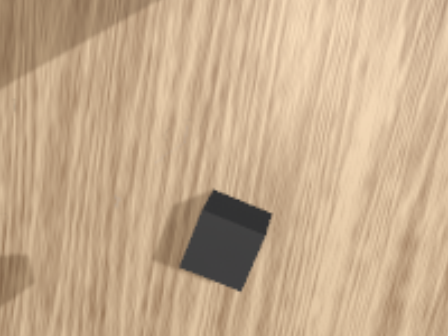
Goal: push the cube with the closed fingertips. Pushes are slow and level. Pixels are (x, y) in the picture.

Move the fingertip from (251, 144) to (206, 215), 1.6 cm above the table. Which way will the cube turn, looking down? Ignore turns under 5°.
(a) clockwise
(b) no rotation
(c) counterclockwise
c
